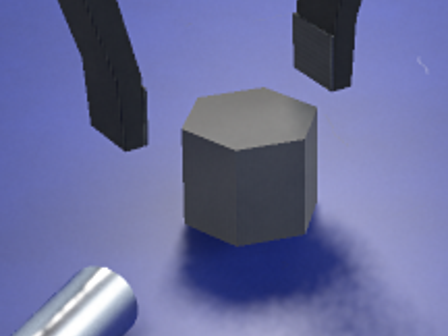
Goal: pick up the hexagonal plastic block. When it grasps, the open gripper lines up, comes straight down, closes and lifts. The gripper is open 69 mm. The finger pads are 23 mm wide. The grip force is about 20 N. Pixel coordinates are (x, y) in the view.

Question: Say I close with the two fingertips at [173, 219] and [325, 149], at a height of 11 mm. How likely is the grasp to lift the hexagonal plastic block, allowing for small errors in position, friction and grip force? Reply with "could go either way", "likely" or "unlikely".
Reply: likely
